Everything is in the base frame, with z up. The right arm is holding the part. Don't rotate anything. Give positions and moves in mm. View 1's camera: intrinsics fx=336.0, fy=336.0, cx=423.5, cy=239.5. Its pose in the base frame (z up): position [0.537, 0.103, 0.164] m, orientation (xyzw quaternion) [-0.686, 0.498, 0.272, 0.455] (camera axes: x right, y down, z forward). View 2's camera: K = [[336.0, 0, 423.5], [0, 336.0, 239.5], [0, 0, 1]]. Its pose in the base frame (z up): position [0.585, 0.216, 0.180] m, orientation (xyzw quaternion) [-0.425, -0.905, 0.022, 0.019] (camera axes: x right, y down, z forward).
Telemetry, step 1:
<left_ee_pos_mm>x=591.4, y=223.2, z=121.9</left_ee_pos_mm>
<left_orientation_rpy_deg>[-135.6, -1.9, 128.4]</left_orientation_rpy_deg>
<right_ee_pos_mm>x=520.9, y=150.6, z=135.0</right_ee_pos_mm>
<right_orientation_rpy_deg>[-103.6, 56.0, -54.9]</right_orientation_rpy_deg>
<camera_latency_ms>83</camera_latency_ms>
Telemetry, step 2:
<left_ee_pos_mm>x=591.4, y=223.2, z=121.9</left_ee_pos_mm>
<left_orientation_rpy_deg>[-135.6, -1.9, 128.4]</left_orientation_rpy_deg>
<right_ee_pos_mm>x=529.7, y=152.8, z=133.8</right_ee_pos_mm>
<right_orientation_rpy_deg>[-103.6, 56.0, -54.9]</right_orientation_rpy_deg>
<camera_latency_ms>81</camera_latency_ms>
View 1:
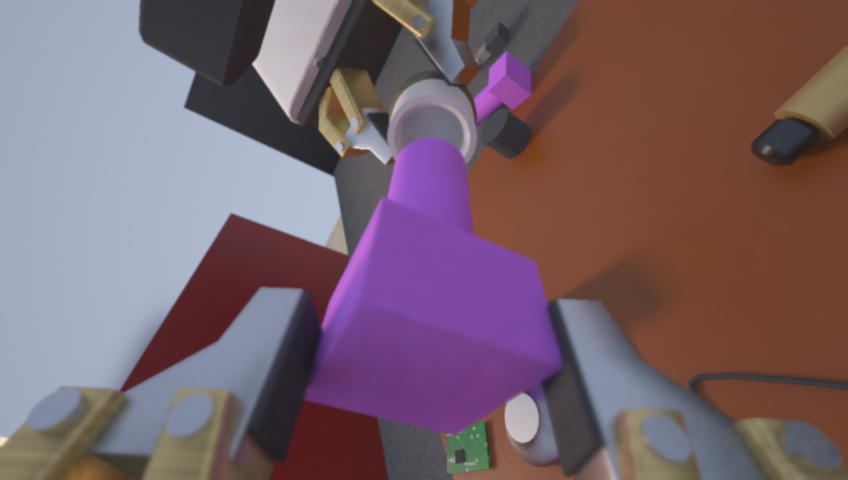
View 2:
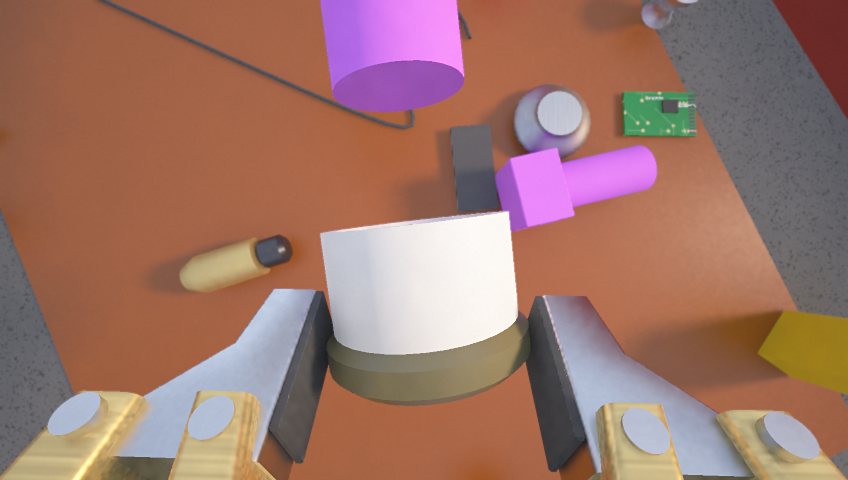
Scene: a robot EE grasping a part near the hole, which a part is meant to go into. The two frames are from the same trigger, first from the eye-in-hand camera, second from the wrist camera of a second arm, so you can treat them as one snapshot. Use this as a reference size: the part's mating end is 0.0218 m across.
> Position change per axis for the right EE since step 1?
x=8.8, y=2.2, z=-1.2

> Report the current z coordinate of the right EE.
133.8 mm

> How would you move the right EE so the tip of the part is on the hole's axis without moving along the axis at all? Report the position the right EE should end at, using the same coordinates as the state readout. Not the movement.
x=529.7, y=152.8, z=133.8
